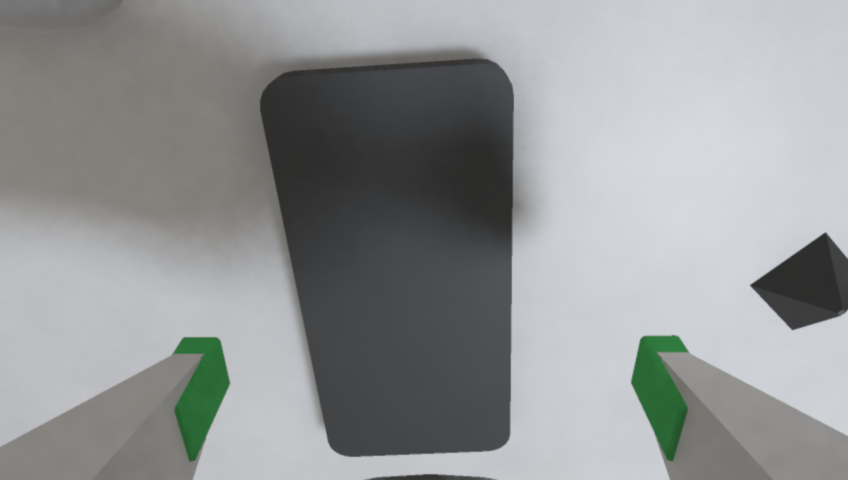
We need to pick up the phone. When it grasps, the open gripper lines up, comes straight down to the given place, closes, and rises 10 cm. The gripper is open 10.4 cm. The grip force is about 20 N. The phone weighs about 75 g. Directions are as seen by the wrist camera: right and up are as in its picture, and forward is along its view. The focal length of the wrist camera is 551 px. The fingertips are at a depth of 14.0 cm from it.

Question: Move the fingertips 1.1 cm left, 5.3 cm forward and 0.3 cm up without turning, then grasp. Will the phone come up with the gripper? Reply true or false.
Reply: true
